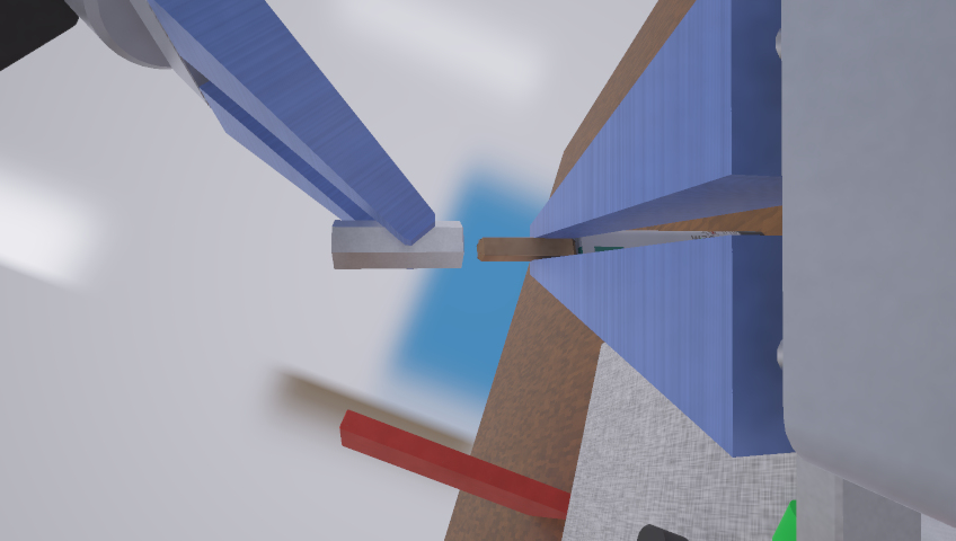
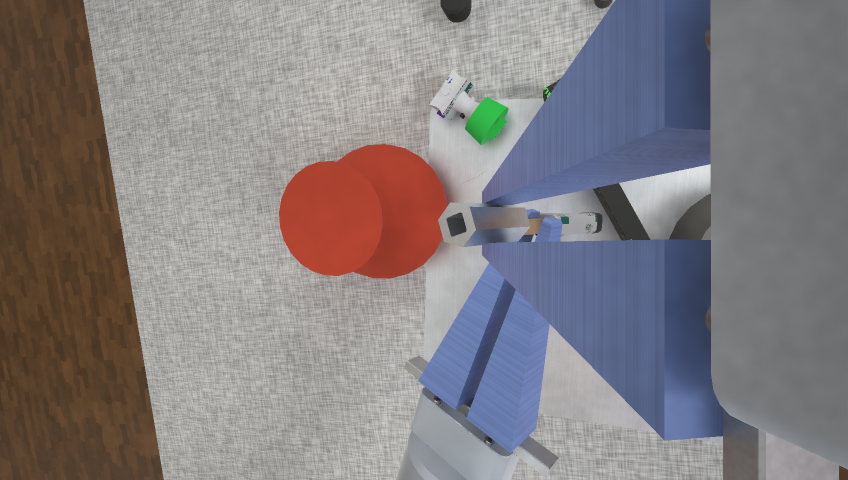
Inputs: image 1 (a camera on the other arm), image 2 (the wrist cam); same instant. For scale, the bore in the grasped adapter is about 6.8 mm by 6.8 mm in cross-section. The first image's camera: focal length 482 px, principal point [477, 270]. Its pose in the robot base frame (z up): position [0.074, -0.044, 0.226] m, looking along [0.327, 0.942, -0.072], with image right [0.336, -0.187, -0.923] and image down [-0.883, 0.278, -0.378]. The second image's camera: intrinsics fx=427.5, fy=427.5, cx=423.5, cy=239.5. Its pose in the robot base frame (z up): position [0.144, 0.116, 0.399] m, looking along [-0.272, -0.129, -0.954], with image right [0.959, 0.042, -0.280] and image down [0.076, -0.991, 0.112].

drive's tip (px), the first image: [478, 249]
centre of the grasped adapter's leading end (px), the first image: [460, 244]
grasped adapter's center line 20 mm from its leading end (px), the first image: [398, 244]
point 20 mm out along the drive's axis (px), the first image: [415, 249]
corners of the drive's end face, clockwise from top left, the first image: [478, 238], [479, 254], [477, 259], [476, 244]
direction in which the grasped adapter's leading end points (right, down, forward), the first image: [0.98, -0.01, 0.17]
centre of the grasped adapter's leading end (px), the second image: [513, 222]
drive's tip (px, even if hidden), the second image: [513, 227]
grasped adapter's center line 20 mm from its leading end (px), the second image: [487, 223]
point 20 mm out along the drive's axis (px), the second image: [488, 229]
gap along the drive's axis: 0.0051 m
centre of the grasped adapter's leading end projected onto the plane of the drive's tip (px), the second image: [519, 222]
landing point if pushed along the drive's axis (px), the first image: [476, 244]

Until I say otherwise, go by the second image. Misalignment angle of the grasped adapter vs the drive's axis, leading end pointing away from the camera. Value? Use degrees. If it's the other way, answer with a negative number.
0

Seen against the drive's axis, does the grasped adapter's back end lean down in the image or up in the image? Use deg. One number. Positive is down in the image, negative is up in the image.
0

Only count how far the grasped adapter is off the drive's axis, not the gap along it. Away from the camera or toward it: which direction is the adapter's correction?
Away from the camera.

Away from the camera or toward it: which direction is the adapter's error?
Toward the camera.

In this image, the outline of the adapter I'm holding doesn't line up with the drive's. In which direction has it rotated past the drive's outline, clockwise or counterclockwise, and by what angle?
Counterclockwise, 22°.

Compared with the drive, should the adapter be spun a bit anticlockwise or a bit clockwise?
clockwise

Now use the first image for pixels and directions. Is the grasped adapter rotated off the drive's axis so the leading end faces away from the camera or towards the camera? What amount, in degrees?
0 deg

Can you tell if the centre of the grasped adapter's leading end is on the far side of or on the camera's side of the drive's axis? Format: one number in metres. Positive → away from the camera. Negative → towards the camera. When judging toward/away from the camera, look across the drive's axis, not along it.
0.0031

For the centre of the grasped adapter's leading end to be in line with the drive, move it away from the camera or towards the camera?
towards
